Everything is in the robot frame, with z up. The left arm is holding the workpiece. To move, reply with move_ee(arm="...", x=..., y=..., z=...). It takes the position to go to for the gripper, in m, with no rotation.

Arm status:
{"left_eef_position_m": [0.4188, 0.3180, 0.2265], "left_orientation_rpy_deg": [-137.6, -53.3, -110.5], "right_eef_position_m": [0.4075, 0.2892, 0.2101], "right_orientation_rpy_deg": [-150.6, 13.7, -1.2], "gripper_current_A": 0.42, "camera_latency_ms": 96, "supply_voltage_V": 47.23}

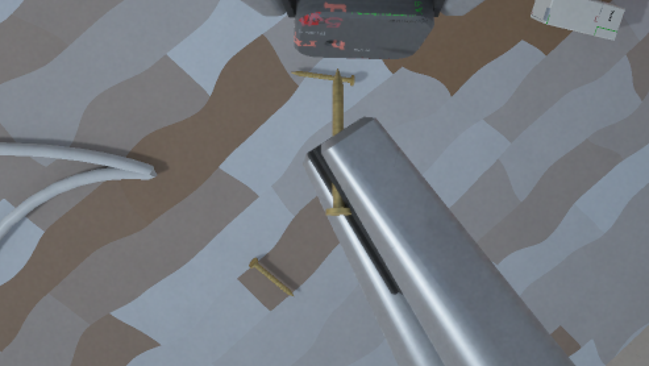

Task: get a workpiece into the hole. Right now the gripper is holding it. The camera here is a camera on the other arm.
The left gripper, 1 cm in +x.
move_ee(arm="left", x=0.4288, y=0.3180, z=0.2265)
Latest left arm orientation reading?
[-137.6, -53.3, -110.5]
